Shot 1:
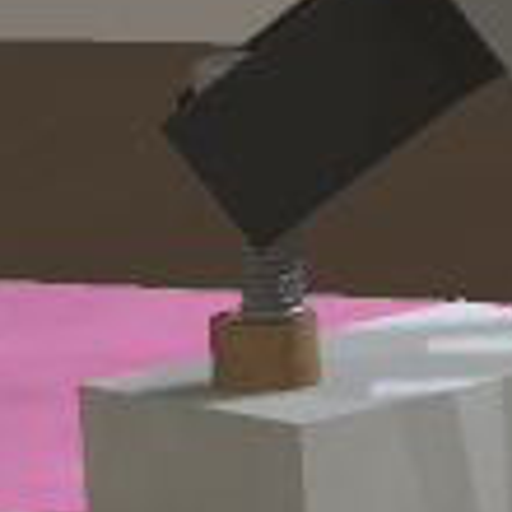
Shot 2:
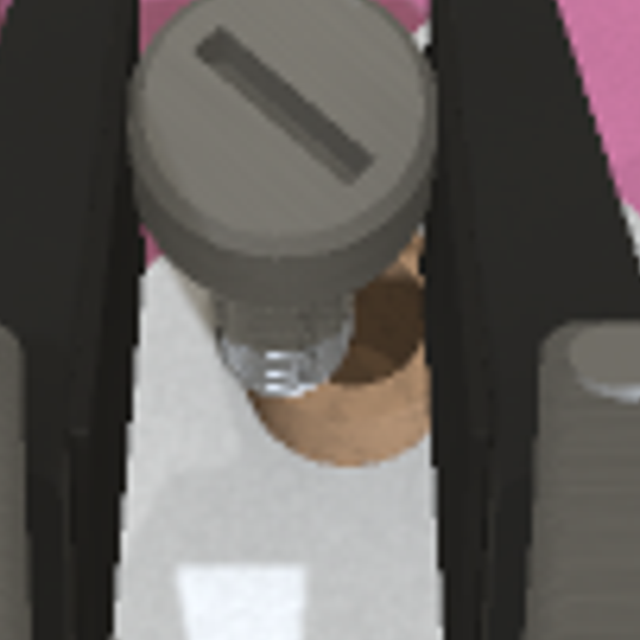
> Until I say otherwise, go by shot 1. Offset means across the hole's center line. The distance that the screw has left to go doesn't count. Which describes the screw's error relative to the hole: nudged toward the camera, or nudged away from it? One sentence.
It's nudged toward the camera.
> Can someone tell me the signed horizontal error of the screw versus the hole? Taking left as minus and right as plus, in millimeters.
+1.3 mm
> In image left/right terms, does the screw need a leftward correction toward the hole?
Yes
